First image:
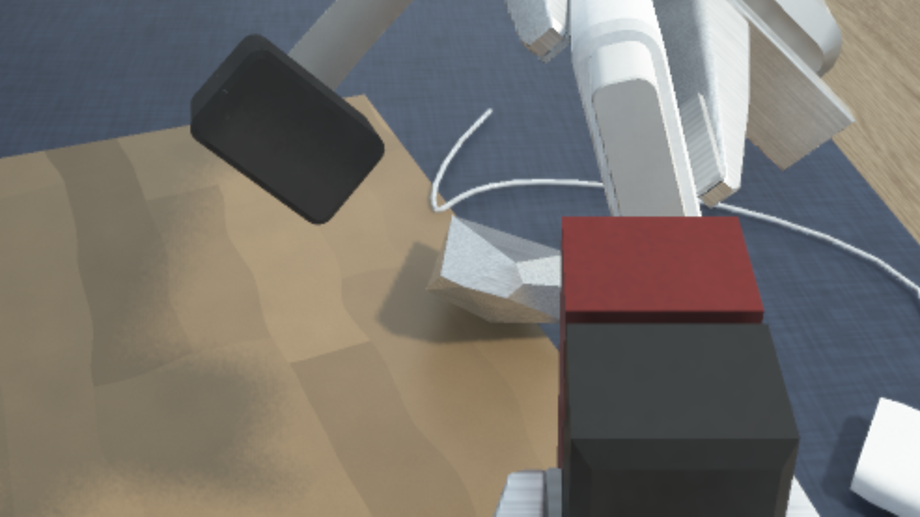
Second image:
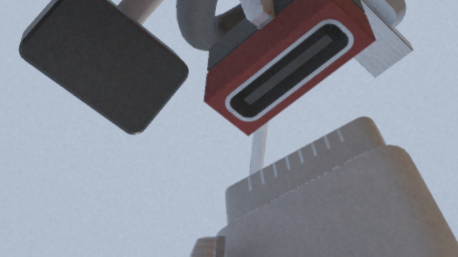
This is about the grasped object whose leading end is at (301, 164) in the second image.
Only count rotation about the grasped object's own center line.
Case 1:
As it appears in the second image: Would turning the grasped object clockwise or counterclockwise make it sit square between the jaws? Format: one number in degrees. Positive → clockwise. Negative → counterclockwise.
30

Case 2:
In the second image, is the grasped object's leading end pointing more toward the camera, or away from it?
Away

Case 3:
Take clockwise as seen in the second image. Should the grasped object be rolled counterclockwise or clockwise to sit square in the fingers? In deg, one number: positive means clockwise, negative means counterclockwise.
30
